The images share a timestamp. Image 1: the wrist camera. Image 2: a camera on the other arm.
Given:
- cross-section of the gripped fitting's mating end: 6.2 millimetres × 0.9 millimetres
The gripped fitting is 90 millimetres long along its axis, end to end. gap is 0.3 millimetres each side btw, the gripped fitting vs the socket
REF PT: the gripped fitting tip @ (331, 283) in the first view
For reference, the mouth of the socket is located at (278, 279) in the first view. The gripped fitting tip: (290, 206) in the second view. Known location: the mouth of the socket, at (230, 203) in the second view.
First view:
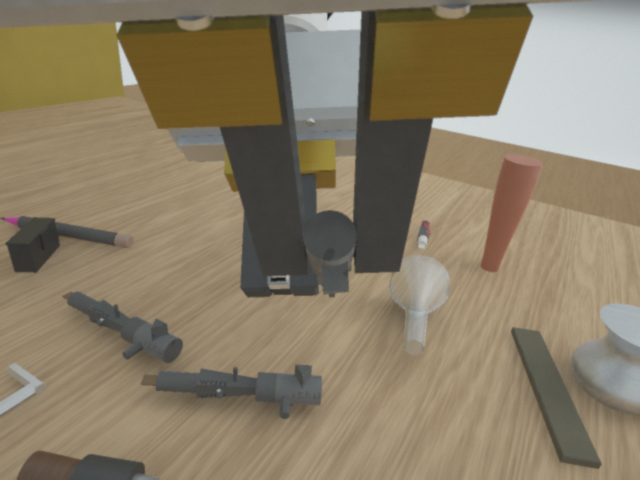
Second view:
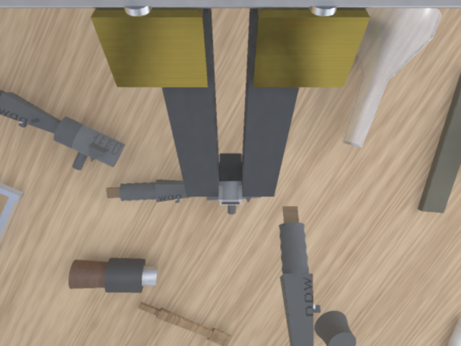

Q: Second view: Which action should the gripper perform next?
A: Swing the gripped fitting's rear end 5.5° towards the camera, pivoting on its tip. Shift the gripped fitting 24.8 mm left and 5.3 mm towards the camera. Then slide it straight in.
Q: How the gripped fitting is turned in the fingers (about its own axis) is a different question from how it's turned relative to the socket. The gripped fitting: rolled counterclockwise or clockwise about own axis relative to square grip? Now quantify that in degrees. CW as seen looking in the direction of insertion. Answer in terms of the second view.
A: 0.0°
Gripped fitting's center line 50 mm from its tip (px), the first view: (330, 262)
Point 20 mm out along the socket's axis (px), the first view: (272, 267)
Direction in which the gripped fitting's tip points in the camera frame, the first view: [0.03, 0.24, 0.97]
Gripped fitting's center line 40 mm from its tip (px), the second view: (298, 309)
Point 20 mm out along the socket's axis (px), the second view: (230, 250)
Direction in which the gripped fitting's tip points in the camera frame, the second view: [0.00, -0.90, 0.43]
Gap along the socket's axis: 0.2 mm
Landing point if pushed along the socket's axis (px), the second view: (290, 206)
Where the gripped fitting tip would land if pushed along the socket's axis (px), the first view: (331, 283)
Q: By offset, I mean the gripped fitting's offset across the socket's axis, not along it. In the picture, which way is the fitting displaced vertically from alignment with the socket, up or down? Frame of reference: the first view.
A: Down
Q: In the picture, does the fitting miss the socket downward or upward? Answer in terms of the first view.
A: It misses downward in the picture.
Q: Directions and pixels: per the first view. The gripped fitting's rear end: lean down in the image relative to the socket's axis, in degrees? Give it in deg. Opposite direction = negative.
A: +5.5
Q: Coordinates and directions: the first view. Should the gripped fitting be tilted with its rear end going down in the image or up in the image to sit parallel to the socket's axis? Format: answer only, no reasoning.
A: Up
